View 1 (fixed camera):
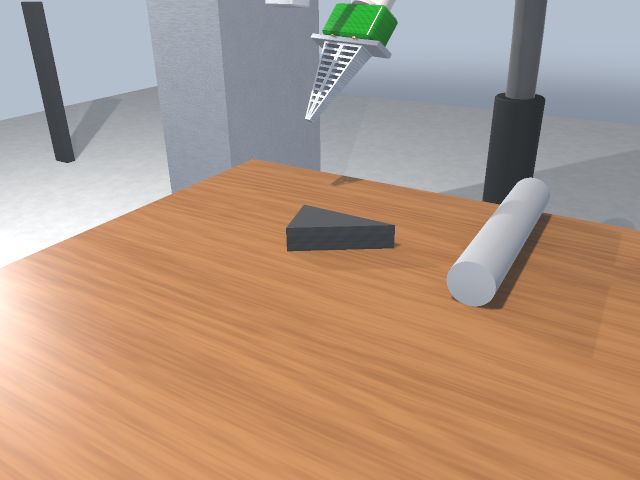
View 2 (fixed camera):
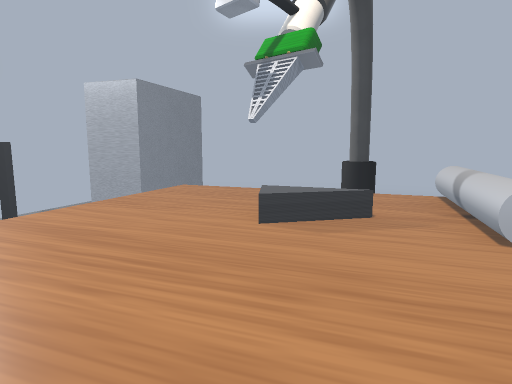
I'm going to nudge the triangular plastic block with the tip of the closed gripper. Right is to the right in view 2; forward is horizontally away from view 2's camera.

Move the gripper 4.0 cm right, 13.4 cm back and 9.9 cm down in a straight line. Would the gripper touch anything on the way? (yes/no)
yes
